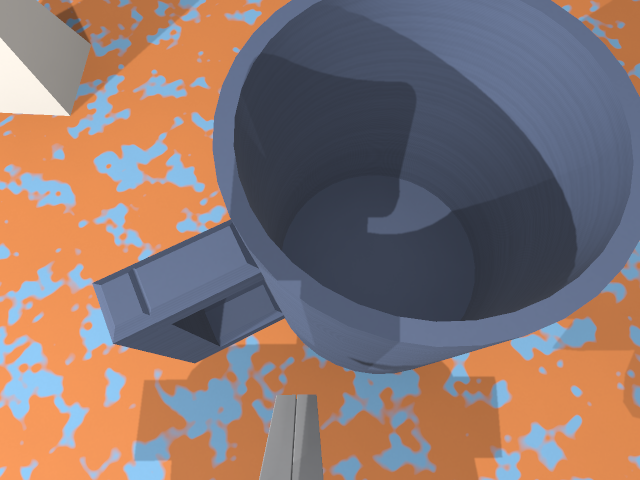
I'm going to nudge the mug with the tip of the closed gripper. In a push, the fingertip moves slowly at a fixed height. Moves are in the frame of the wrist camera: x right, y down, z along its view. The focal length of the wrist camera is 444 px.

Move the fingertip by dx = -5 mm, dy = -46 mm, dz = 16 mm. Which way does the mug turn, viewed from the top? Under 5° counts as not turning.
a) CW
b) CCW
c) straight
a

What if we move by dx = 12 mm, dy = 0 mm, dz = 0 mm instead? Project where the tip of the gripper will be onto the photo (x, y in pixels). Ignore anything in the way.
[354, 418]

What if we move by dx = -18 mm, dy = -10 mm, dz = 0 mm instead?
[218, 374]

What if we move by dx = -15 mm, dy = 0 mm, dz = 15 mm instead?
[243, 394]

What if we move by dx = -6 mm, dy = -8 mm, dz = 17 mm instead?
[278, 359]
